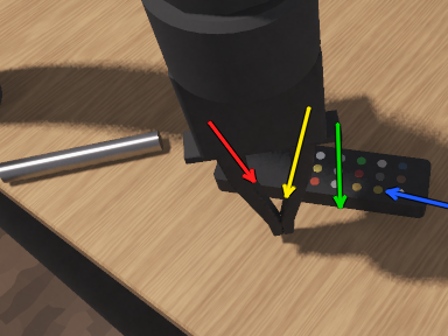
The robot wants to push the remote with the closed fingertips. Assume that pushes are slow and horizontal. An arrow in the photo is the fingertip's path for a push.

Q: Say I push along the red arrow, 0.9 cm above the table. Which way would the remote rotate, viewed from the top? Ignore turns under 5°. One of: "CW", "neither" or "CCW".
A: CCW
